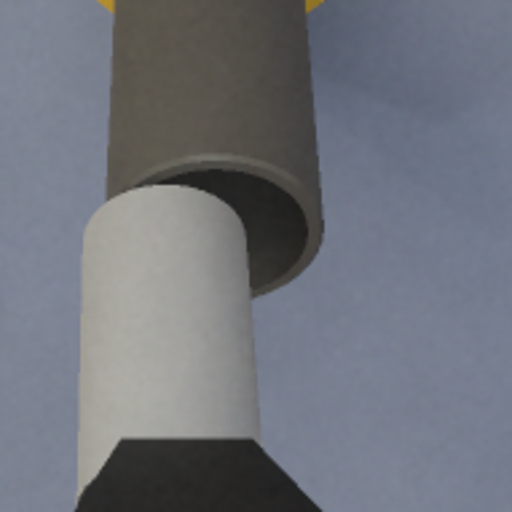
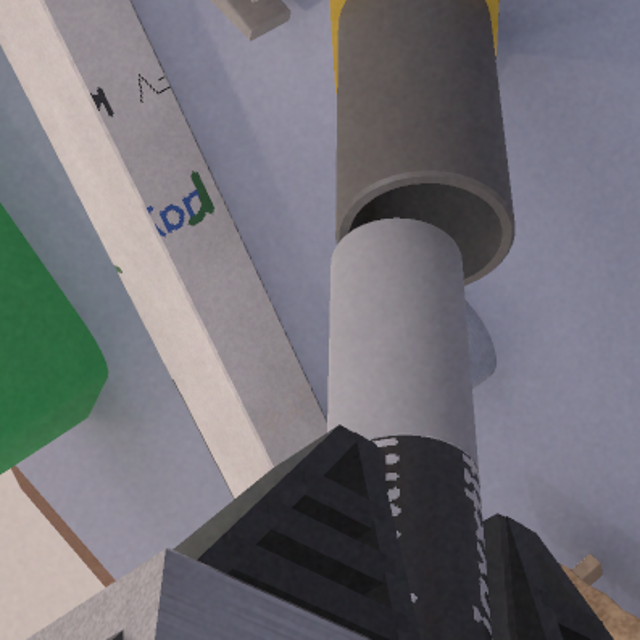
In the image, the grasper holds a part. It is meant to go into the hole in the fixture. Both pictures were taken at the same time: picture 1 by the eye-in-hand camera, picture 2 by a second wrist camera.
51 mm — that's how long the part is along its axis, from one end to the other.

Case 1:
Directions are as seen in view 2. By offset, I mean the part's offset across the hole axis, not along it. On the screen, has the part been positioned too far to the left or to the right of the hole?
It has been positioned too far to the left.
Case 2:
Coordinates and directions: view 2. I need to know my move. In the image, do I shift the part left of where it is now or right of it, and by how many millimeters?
Right of it, 3.2 mm
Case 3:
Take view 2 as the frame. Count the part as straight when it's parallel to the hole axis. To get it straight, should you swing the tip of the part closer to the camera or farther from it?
closer
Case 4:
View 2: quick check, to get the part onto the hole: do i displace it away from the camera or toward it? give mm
toward the camera, 2.9 mm
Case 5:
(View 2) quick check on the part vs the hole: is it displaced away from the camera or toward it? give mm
away from the camera, 2.9 mm
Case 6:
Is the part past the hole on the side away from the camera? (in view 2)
Yes
